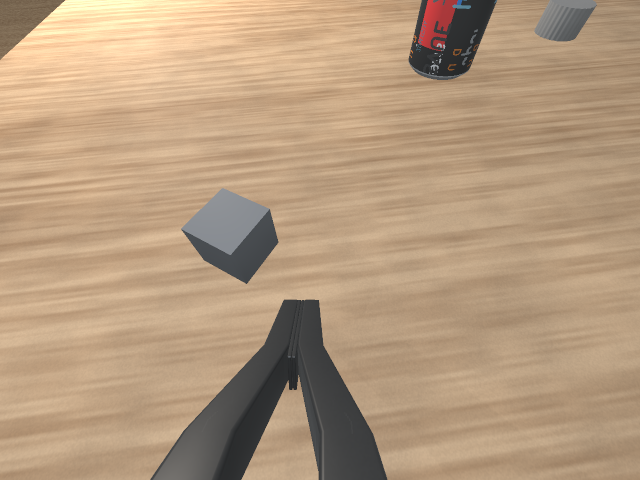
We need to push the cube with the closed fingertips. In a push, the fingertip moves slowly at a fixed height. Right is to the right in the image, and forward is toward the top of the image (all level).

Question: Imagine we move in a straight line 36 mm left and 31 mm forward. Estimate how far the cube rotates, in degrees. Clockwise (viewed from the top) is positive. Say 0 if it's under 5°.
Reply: 40

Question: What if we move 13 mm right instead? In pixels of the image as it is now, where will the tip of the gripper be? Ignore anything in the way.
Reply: (333, 312)

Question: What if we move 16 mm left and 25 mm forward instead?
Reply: (268, 259)

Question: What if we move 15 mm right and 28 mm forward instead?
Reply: (336, 253)
